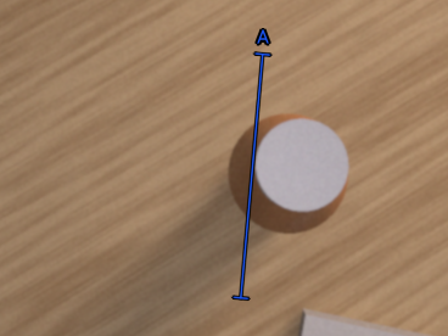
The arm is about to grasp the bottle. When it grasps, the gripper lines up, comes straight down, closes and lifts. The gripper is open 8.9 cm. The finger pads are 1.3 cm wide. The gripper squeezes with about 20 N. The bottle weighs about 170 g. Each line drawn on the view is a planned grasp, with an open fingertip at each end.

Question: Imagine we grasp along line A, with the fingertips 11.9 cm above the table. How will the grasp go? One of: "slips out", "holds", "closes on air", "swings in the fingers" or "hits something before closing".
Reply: slips out
